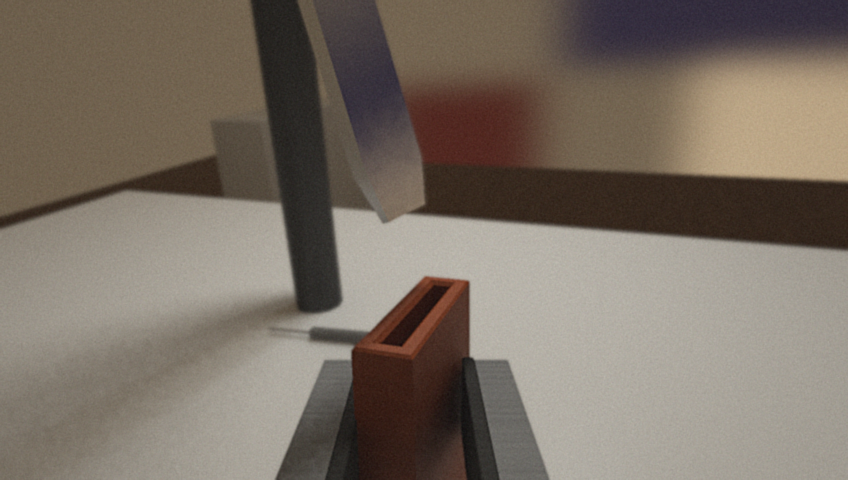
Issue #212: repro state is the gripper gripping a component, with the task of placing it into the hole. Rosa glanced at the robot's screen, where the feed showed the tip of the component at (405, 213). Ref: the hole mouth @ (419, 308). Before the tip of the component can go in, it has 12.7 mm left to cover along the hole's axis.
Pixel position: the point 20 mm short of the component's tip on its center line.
(368, 91)

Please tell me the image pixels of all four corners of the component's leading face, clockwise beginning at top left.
(382, 224), (419, 205), (425, 204), (389, 222)

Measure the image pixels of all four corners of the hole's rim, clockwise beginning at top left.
(433, 281), (450, 283), (400, 344), (378, 341)

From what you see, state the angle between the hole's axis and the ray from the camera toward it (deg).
67

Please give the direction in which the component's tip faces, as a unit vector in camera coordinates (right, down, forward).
[0.29, 0.95, 0.14]

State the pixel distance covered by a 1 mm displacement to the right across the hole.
6.6

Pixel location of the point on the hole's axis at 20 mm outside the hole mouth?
(416, 177)

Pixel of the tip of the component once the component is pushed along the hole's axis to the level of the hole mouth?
(407, 286)

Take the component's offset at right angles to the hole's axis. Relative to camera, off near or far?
Far

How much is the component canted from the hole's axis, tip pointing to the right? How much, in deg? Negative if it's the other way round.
+15

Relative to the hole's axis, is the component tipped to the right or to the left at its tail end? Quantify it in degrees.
15 degrees left

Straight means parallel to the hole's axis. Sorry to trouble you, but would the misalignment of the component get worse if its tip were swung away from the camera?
No

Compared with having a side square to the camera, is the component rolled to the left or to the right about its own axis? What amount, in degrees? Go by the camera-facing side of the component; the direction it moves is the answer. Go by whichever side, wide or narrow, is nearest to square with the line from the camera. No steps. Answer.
24 degrees left

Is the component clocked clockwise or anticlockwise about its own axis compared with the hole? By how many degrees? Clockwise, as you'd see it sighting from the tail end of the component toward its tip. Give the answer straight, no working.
1 degree clockwise
